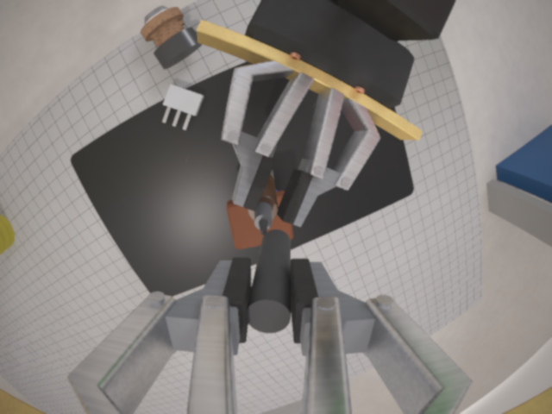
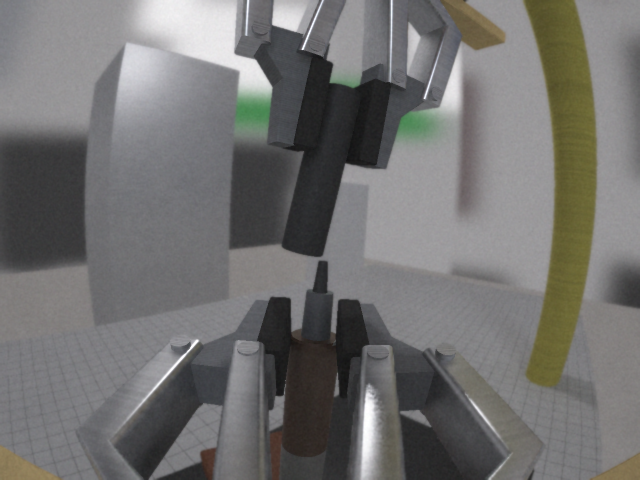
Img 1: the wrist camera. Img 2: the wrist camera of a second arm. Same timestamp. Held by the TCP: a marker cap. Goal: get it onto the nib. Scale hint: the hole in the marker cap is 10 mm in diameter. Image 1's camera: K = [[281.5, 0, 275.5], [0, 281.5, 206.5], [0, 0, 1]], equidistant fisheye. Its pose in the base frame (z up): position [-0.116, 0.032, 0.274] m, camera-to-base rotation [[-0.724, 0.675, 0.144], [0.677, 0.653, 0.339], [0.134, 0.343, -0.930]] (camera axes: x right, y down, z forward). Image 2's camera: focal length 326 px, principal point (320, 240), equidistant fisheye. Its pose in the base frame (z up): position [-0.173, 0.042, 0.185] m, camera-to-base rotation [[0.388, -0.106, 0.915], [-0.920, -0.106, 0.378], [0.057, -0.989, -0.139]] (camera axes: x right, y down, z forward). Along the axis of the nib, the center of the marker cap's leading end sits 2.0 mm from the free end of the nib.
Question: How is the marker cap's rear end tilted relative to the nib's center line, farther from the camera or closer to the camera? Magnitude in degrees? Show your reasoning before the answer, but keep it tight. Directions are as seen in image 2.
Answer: If it were straight, the marker cap would be seen about 85° from end-on
It's seen about 82° from end-on
Its rear end leans 85 - 82 = 3° closer to the camera, so its leading end points farther from the camera
So: Closer, 3°
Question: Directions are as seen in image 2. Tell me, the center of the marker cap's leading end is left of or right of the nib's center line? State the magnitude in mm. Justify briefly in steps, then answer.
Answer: Leading end at (301, 251), nib at (323, 260)
Gap along the axis ≈ 2.0 mm
Pushed straight on, it lands at (301, 258)
Its miss has a component of 22.1 px left
Scale that way ≈ 3.49 px/mm
Offset = 22.1 / 3.49 = 6.3 mm
So: Left, 6.3 mm
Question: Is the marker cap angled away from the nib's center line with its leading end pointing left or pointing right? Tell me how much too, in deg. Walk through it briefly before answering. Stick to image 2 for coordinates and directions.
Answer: Leading end at (301, 251)
30 mm back along its center line: (326, 150)
If it were straight, that would be at (312, 149)
The difference has a component of 14.2 px right
At about 3.46 px/mm, that's 14.2 / 3.46 = 4.1 mm
Its rear end leans asin(4.1 / 30) = 8° that way, so its leading end points left
So: Left, 8°
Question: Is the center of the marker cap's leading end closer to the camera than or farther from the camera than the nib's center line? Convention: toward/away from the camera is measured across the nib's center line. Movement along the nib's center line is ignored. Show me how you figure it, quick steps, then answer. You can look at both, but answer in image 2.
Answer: Image 2: leading end at (301, 251), nib at (323, 260)
Image 1: leading end at (276, 242), nib at (263, 232)
Let g be the gap along the axis, d the offset away from image 2's camera, and s the offset to the right in image 2
s ≈ -6.3 mm
In image 2 it looks 2.1 mm out along the axis: 0.99 g + 0.1 d = 2.1
In image 1 it looks 4.3 mm out along the axis: 0.5 g + 0.79 d - 0.36 s = 4.3
Solving: g = 2.0 mm, d = 1.3 mm
So: Farther
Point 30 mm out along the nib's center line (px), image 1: (265, 276)
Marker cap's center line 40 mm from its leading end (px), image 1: (270, 299)
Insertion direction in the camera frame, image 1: [-0.05, -0.41, 0.91]
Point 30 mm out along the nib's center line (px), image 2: (333, 156)
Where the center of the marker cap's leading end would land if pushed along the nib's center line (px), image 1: (275, 239)
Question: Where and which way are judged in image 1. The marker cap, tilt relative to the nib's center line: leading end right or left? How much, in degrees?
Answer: Right, 5°
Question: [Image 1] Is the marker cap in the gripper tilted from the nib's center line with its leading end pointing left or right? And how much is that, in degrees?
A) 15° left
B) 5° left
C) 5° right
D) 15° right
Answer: C
